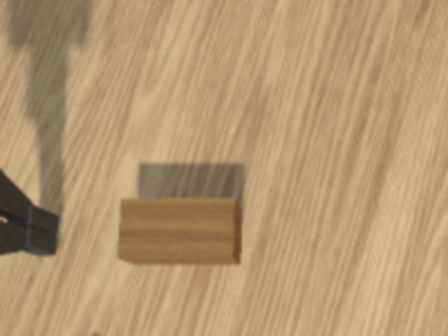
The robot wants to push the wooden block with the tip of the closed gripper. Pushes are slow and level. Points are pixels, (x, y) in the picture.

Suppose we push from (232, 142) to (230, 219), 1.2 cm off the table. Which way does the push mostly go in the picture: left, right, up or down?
down

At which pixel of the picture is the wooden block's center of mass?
(183, 232)

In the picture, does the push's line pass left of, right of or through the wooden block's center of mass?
Right of it

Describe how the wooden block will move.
It slides, and turns clockwise by about 30° (seen from above).
